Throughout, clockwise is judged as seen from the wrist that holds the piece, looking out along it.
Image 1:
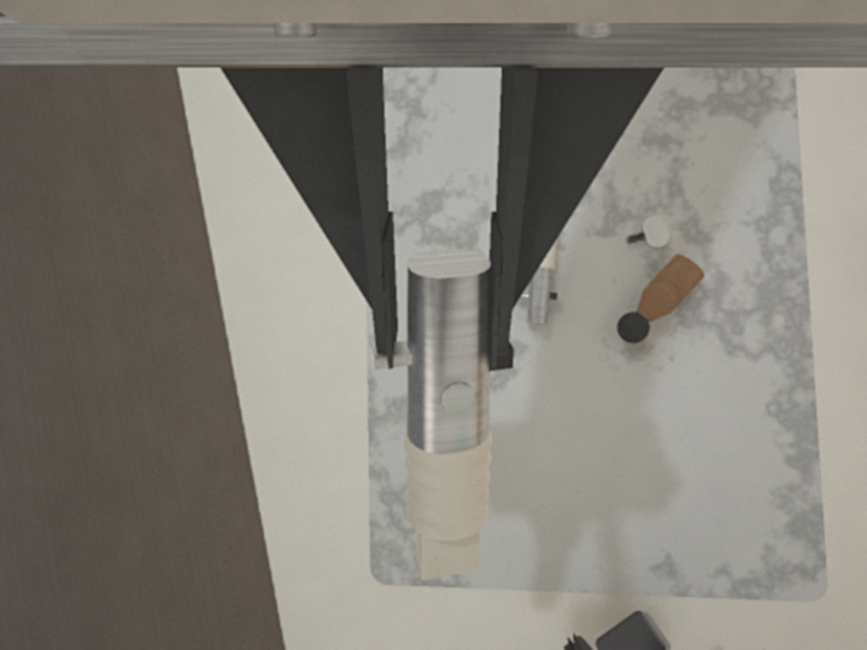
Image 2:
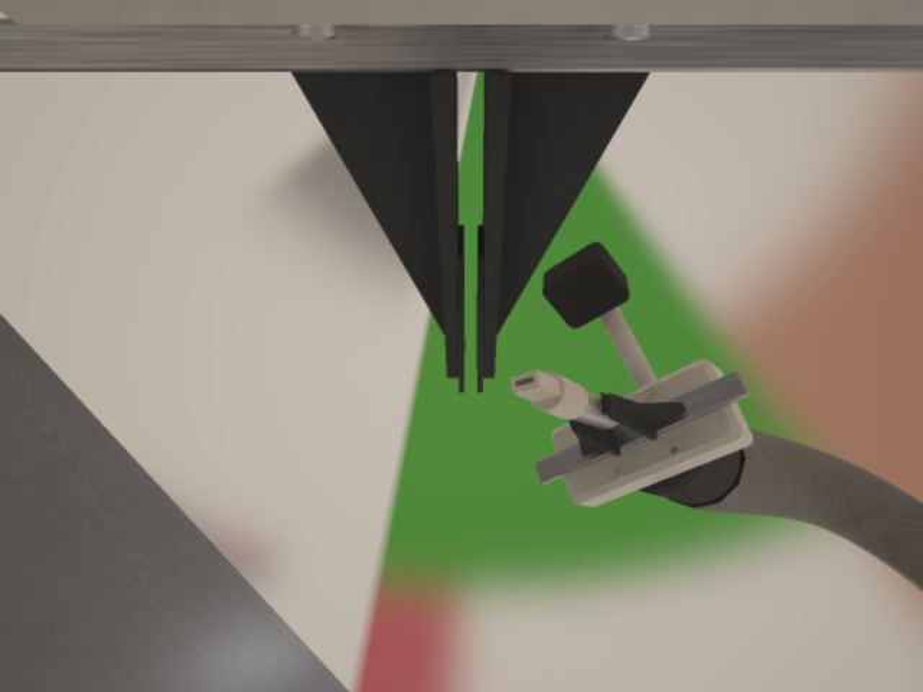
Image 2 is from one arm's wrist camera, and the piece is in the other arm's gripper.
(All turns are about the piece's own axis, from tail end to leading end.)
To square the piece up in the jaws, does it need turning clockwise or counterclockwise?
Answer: clockwise
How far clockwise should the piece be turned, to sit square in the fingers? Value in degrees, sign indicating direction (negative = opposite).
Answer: 13
